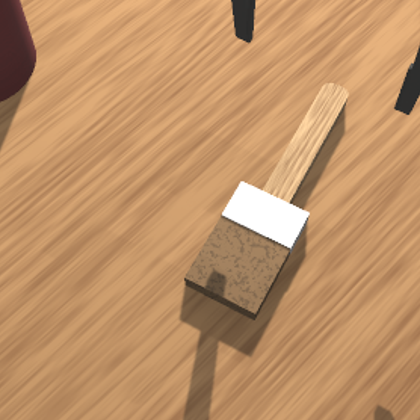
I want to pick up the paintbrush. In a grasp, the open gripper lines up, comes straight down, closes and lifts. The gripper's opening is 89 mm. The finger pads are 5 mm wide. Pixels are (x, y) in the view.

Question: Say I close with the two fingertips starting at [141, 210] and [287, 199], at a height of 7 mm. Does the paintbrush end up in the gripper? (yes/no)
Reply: no
